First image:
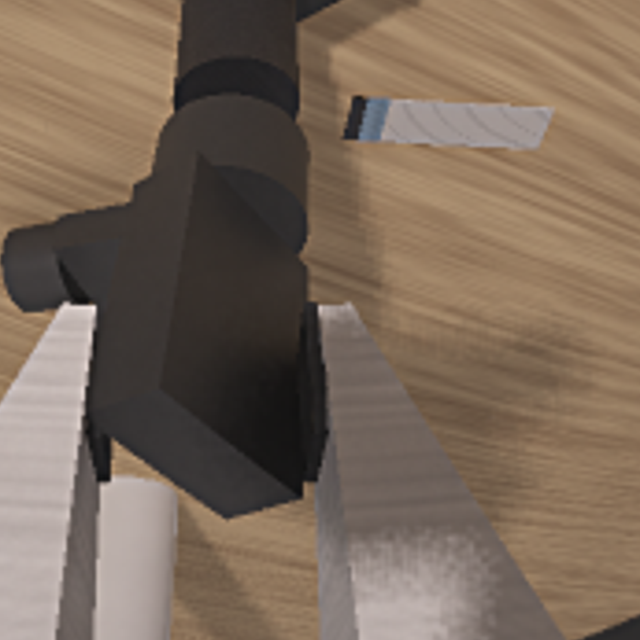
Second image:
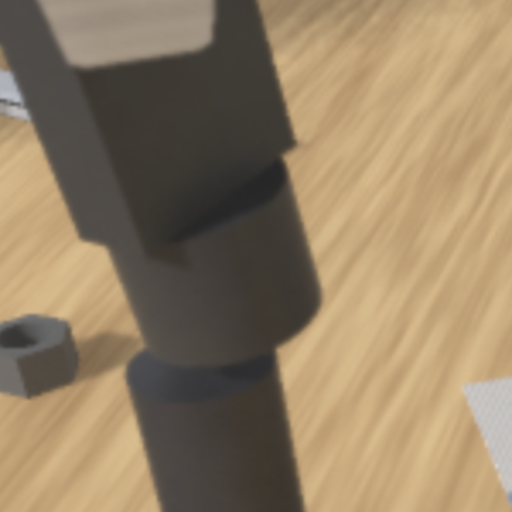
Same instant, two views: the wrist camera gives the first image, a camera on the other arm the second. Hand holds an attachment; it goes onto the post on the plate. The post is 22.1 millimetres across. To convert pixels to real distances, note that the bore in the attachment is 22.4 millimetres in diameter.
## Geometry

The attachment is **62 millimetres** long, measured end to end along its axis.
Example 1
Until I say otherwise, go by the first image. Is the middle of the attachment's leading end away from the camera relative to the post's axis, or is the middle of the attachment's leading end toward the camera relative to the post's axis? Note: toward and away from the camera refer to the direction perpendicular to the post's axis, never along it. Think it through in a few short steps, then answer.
The first image: leading end at (233, 154), post at (236, 104)
The second image: leading end at (233, 315), post at (201, 363)
Let g be the gap along the axis, d the offset away from the first image's camera, and s the offset to the right in the first image
s ≈ -0.3 mm
In the first image it looks 8.7 mm out along the axis: 0.7 g + 0.72 d = 8.7
In the second image it looks 5.9 mm across the axis (right is positive): 1.0 d - 0.04 s = 5.9
Solving: g = 6.4 mm, d = 5.9 mm
Answer: away
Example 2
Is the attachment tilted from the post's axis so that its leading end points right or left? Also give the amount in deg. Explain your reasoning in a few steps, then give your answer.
Leading end at (233, 154)
50 mm back along its center line: (205, 386)
If it were straight, that would be at (224, 411)
The difference has a component of 20.1 px left
At about 7.38 px/mm, that's 20.1 / 7.38 = 2.7 mm
Its rear end leans asin(2.7 / 50) = 3° that way, so its leading end points right
Answer: right, 3°
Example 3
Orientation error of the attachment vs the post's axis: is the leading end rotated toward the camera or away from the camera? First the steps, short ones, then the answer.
If it were straight, the attachment would be seen about 47° from end-on
It's seen about 40° from end-on
Its rear end leans 47 - 40 = 7° toward the camera, so its leading end points away from the camera
Answer: away
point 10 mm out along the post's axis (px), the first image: (235, 145)
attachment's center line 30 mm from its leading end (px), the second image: (161, 104)
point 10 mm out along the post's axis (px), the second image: (186, 298)
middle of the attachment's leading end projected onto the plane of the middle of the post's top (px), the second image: (241, 357)
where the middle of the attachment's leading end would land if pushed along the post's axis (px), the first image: (234, 127)
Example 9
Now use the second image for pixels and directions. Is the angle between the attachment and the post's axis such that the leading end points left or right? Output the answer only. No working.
right
